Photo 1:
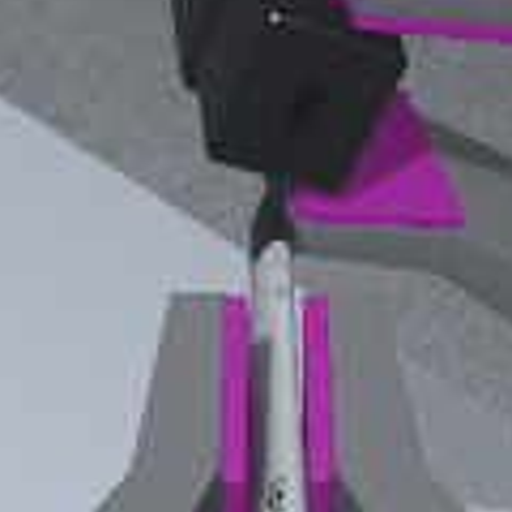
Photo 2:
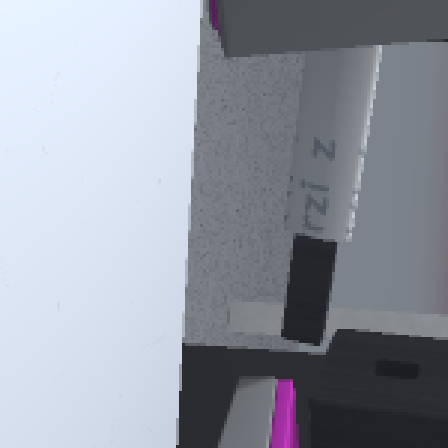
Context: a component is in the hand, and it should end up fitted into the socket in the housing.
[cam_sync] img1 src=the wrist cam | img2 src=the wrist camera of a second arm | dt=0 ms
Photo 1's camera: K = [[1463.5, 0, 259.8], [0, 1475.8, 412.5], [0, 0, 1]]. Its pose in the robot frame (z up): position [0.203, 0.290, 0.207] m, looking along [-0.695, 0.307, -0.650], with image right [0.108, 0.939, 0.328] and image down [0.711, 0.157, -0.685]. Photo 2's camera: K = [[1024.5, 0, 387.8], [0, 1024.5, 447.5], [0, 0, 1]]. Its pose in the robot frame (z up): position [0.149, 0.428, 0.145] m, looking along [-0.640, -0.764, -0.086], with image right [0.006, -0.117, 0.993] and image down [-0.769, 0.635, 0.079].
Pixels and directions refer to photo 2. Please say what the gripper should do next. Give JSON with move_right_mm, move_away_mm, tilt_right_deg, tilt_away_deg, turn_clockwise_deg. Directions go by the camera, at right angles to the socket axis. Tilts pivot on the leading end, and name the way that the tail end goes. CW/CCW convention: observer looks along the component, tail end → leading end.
{"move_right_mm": 10.5, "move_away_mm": -2.2, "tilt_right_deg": -9, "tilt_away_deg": -7, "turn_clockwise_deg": 2}
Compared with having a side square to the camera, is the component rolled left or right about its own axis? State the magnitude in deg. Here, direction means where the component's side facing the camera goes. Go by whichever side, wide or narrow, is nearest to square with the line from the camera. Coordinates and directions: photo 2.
Can't tell exactly from this view: somewhere between 30 deg left and 0 deg. A closer look or another angle would help.
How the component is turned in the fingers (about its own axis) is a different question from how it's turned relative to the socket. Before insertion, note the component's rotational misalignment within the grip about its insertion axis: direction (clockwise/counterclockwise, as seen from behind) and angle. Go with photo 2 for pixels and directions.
Clockwise, 21°
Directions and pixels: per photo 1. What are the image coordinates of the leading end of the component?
(267, 213)
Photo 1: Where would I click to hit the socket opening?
(306, 111)
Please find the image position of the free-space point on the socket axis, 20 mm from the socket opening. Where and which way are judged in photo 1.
(336, 238)
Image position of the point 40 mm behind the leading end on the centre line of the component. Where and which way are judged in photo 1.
(276, 445)
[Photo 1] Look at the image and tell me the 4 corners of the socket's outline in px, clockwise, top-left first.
(302, 84), (331, 93), (310, 137), (281, 128)
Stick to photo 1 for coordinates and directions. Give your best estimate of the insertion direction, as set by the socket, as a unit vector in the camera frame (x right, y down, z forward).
[-0.11, -0.70, 0.70]
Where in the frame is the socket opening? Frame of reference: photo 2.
(396, 369)
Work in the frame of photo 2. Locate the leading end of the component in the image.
(301, 338)
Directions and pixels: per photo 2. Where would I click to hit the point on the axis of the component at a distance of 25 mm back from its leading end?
(334, 114)
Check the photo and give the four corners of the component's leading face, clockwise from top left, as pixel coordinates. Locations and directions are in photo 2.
(284, 329), (324, 338), (320, 347), (279, 338)
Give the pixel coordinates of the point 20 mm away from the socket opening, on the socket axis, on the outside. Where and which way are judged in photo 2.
(400, 206)
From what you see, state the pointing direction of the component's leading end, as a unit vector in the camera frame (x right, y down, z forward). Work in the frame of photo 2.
[-0.17, 0.83, 0.52]
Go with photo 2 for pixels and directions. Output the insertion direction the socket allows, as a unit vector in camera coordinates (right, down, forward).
[-0.02, 0.77, 0.64]
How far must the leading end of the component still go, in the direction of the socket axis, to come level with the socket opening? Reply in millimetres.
2.8 mm
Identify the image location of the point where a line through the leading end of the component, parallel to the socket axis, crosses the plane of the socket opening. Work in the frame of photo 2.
(302, 358)
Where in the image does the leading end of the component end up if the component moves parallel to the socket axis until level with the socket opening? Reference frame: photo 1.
(264, 196)
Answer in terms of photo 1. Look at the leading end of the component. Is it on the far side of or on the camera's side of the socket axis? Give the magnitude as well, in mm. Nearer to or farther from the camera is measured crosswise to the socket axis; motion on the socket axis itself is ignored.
Far side, 9.0 mm
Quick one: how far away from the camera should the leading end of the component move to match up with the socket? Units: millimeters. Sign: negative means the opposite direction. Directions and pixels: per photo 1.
-9.0
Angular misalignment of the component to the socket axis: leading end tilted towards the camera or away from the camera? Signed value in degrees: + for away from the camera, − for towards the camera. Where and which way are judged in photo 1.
11
